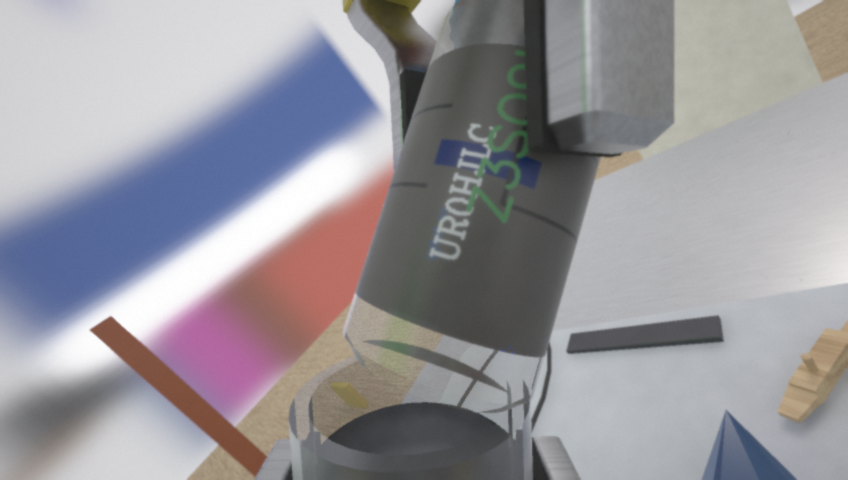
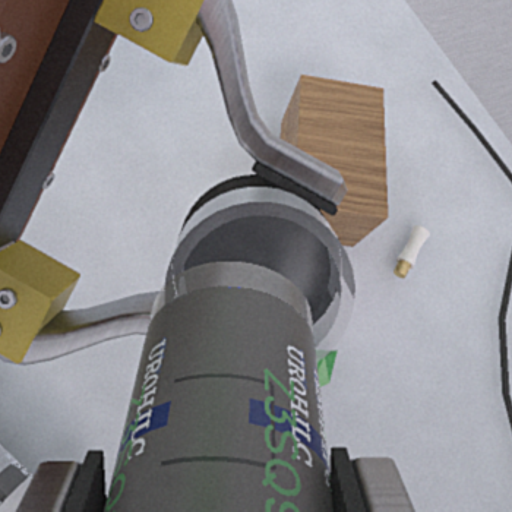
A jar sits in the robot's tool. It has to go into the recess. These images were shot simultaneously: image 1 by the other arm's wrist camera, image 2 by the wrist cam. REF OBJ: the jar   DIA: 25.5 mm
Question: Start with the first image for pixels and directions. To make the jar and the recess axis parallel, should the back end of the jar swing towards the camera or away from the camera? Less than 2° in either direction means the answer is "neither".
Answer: towards

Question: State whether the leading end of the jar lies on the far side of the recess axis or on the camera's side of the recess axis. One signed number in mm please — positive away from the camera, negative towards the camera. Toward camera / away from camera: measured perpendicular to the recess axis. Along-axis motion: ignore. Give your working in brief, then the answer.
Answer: The first image: leading end at (432, 370), recess at (410, 387)
The second image: leading end at (232, 311), recess at (259, 294)
Let g be the gap along the axis, d the offset away from the first image's camera, and s the offset to the right in the first image
s ≈ 3.0 mm
In the first image it looks 1.9 mm out along the axis: 0.89 g + 0.45 d - 0.01 s = 1.9
In the second image it looks -4.8 mm across the axis (right is positive): 0.84 d - 0.54 s = -4.8
Solving: g = 4.1 mm, d = -3.8 mm
Answer: -3.8

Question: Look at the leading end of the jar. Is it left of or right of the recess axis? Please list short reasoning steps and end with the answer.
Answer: Leading end at (432, 370), recess at (410, 387)
Gap along the axis ≈ 4.1 mm
Pushed straight in, it lands at (433, 400)
Its miss has a component of 21.9 px right
Scale that way ≈ 7.22 px/mm
Offset = 21.9 / 7.22 = 3.0 mm
Answer: right

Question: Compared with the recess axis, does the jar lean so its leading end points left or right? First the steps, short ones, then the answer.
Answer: Leading end at (432, 370)
30 mm back along its center line: (496, 158)
If it were straight, that would be at (420, 140)
The difference has a component of 78.5 px right
At about 7.51 px/mm, that's 78.5 / 7.51 = 10.5 mm
Its back end leans asin(10.5 / 30) = 20° that way, so its leading end points left
Answer: left
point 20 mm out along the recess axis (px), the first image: (403, 249)
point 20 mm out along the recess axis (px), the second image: (267, 359)
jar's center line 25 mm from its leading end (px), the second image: (222, 471)
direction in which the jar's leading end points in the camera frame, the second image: [0.03, -0.52, 0.86]
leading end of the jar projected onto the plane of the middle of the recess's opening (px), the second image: (232, 300)

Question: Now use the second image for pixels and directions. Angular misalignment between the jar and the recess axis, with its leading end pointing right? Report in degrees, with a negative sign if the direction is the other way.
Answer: 3

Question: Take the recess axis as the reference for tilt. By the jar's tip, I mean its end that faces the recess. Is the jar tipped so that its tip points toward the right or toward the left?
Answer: Its tip points toward the right.
